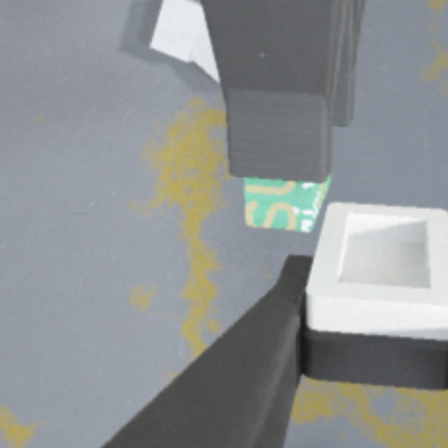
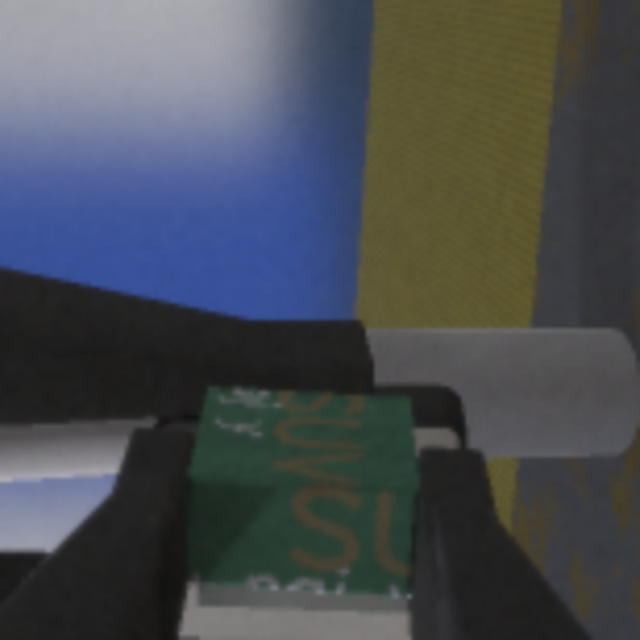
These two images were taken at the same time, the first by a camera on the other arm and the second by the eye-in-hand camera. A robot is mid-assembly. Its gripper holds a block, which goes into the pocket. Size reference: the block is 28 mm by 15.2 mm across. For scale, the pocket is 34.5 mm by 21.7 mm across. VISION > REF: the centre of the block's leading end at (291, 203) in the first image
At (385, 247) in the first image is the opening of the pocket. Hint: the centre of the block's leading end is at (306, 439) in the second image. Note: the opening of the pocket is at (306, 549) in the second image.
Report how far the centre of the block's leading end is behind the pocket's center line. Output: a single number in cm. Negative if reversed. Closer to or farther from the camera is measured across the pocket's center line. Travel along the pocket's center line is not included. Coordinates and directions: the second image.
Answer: -2.40
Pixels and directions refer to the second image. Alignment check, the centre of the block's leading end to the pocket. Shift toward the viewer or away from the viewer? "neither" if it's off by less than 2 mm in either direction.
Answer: away
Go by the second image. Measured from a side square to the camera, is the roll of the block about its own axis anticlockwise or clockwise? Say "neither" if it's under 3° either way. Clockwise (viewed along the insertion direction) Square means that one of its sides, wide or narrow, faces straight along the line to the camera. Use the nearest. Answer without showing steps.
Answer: neither
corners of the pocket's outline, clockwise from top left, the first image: (348, 213), (427, 218), (431, 289), (335, 282)
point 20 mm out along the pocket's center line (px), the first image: (390, 174)
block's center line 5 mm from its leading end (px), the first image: (291, 185)
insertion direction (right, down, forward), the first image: [-0.02, 0.90, 0.43]
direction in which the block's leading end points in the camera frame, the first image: [-0.02, 0.91, 0.42]
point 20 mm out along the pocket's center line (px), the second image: (301, 623)
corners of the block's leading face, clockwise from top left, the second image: (213, 389), (404, 400), (398, 488), (211, 477)
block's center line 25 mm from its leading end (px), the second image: (301, 528)
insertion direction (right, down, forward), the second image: [0.11, -0.34, 0.93]
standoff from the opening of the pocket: 1.03 cm
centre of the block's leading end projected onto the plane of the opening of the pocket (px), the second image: (308, 408)
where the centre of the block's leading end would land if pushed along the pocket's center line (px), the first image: (291, 240)
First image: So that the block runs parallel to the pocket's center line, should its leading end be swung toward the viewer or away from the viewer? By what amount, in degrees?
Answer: away, 1°
